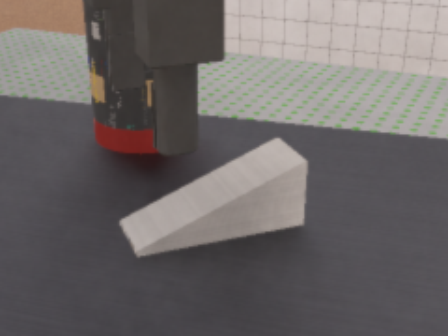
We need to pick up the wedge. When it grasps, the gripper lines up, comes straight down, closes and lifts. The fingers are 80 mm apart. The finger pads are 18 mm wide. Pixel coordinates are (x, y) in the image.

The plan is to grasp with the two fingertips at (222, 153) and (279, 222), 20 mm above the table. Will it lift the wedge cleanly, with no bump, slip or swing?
Yes
